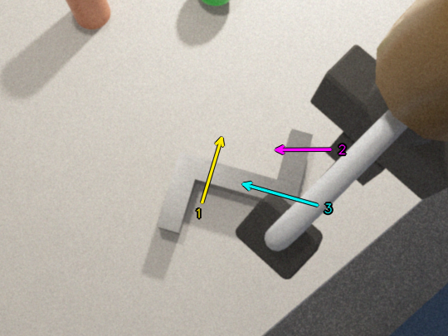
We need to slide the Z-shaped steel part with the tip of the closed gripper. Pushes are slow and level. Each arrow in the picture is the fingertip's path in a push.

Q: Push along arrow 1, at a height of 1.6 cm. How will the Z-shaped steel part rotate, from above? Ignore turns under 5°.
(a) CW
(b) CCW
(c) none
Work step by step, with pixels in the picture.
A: The push goes from [202, 202] to [221, 138].
In the picture, it goes mostly up.
The center of mass is at [236, 181].
The push's line passes left of the center of mass.
Pushing up, left of the center of mass, turns it clockwise.
Answer: a
